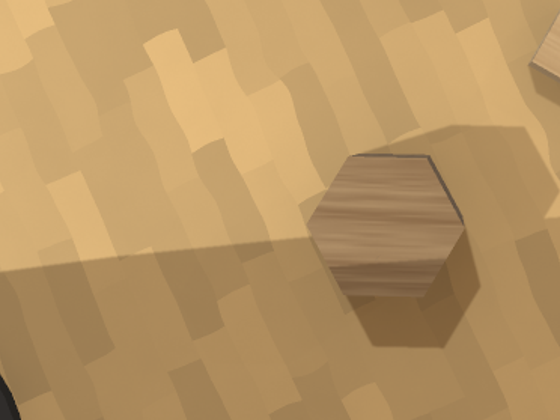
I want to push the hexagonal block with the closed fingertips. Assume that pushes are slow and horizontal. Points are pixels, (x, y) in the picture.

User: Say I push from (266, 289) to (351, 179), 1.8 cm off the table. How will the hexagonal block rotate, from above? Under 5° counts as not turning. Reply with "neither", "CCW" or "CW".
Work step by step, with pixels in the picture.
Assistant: In the picture, it goes mostly up.
The center of mass is at (389, 219).
The push's line passes left of the center of mass.
Pushing up, left of the center of mass, turns it clockwise.
Answer: CW
